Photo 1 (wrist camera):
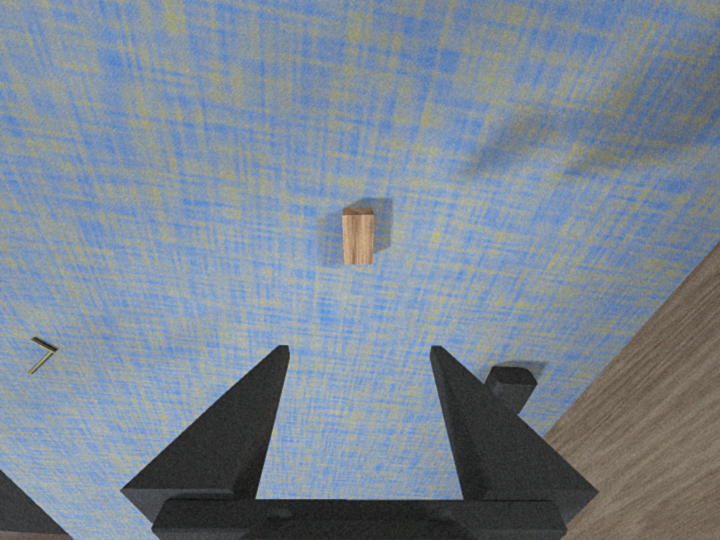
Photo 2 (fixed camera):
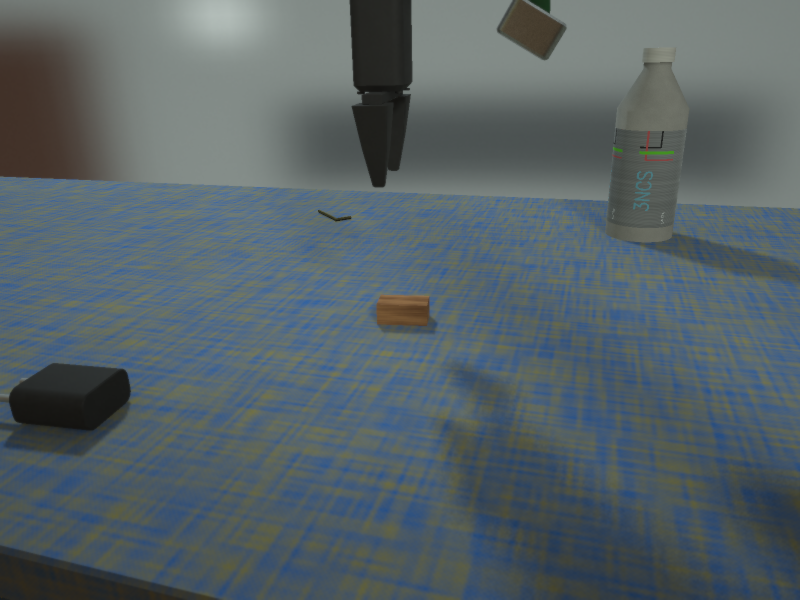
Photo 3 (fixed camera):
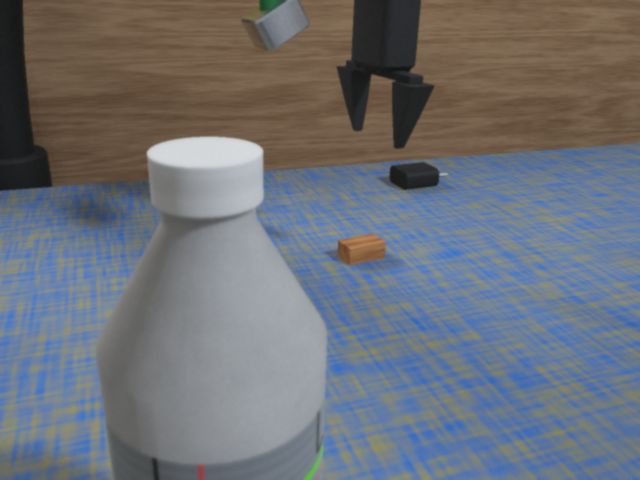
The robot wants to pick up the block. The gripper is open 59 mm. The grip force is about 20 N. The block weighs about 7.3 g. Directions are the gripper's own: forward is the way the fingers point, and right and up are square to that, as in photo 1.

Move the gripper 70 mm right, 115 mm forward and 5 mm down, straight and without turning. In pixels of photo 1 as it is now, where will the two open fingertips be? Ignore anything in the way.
(410, 245) and (484, 246)

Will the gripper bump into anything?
Yes
